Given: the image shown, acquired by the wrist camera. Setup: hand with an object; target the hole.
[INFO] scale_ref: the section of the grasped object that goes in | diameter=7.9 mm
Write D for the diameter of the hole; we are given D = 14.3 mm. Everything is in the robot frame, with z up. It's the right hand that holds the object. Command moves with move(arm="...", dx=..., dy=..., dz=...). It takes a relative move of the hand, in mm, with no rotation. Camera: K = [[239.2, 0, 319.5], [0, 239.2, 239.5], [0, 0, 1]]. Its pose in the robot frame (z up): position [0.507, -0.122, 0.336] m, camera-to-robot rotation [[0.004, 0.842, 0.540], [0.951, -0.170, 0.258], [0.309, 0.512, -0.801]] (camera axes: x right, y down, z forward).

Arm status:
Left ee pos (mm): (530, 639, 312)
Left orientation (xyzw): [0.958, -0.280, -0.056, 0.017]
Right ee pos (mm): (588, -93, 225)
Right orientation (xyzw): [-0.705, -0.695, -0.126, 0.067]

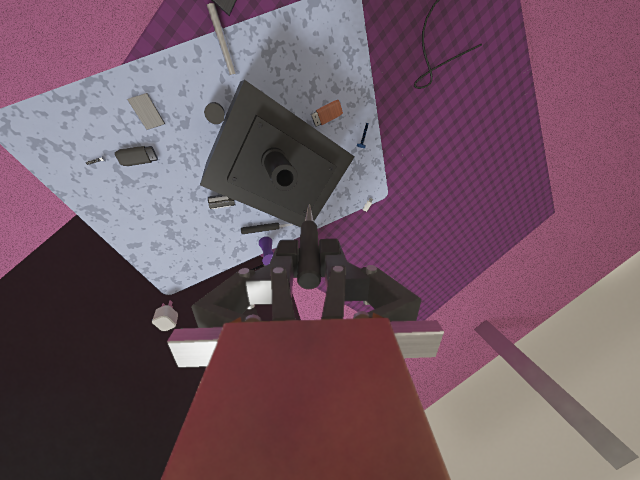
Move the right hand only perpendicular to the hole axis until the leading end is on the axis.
move(arm="right", dx=-25, dy=-19, dz=0)
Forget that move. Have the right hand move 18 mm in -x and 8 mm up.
move(arm="right", dx=-18, dy=0, dz=8)
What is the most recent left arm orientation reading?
[0.958, -0.280, -0.056, 0.017]
